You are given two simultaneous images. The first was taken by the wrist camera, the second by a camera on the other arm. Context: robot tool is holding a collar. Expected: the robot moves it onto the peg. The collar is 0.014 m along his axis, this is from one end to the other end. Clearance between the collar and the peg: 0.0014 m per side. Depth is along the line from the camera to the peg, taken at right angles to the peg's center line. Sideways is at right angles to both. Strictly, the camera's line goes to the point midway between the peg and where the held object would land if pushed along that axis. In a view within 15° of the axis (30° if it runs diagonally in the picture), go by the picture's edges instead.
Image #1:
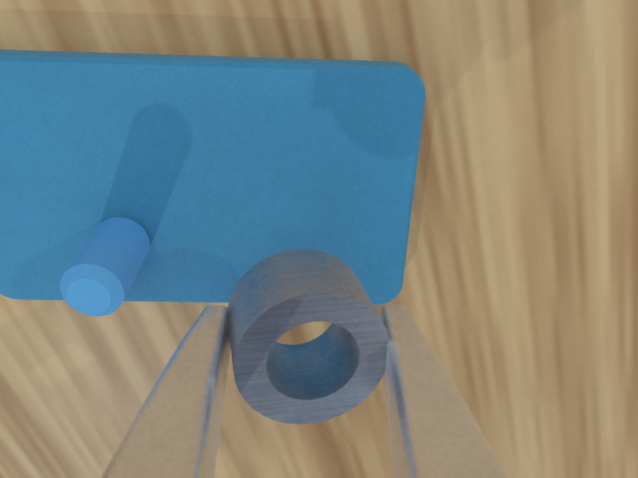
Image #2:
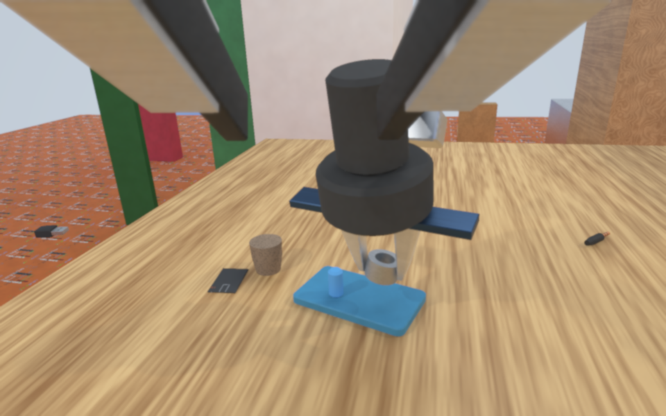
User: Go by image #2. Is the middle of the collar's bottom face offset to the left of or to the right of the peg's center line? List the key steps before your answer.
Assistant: Leading end at (380, 275), peg at (335, 269)
Gap along the axis ≈ 4.2 mm
Pushed straight on, it lands at (380, 280)
Its miss has a component of 45.2 px to the right
Scale that way ≈ 1.4 px/mm
Offset = 45.2 / 1.4 = 32.3 mm
Answer: Right

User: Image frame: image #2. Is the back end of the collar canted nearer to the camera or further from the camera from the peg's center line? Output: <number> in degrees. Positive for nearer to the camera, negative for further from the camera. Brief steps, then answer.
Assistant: Leading end at (380, 275)
10 mm back along its center line: (383, 263)
If it were straight, that would be at (380, 263)
The difference has a component of 0.2 px nearer to the camera
At about 0.73 px/mm, that's 0.2 / 0.73 = 0.3 mm
Its back end leans asin(0.3 / 10) = 2° that way, so its leading end points further from the camera
Answer: 2

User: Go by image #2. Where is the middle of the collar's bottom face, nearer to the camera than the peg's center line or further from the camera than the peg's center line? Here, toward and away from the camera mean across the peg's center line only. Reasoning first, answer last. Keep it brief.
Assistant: Image #2: leading end at (380, 275), peg at (335, 269)
Image #1: leading end at (296, 310), peg at (88, 296)
Let g be the gap along the axis, d the offset away from image #2's camera, and s the offset to the right in image #2
s ≈ 32.4 mm
In image #2 it looks -5.4 mm out along the axis: 0.86 g + 0.51 d - 0.03 s = -5.4
In image #1 it looks 29.9 mm across the axis (right is positive): -0.87 d + 0.5 s = 29.9
Solving: g = 4.2 mm, d = -15.7 mm
Answer: Nearer

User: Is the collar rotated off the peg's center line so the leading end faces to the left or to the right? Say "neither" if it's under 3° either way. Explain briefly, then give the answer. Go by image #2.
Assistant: Leading end at (380, 275)
10 mm back along its center line: (383, 263)
If it were straight, that would be at (380, 263)
The difference has a component of 2.8 px to the right
At about 1.47 px/mm, that's 2.8 / 1.47 = 1.9 mm
Its back end leans asin(1.9 / 10) = 11° that way, so its leading end points to the left
Answer: Left
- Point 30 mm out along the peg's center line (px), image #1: (7, 429)
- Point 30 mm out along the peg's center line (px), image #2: (333, 232)
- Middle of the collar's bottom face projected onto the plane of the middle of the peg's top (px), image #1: (297, 296)

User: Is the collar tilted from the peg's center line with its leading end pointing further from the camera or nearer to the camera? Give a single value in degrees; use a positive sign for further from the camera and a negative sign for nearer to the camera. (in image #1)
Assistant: 7

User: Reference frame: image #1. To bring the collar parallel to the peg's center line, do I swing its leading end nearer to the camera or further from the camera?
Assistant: Nearer
